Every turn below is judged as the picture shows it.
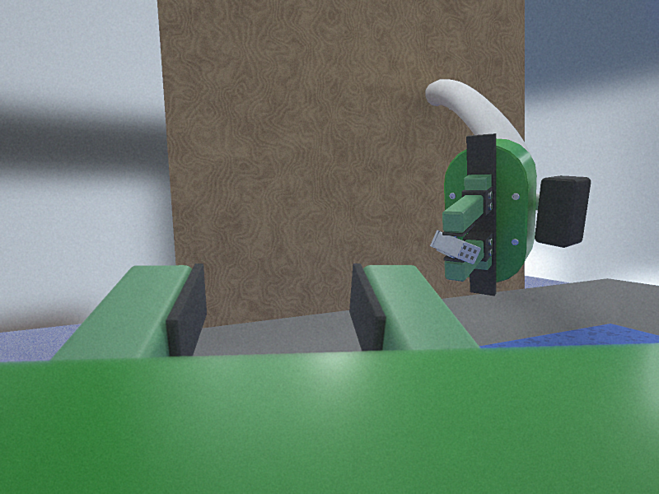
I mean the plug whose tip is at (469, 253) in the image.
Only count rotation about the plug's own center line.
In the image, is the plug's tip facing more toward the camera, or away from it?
toward
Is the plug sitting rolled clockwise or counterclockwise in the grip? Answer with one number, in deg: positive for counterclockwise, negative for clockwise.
-31
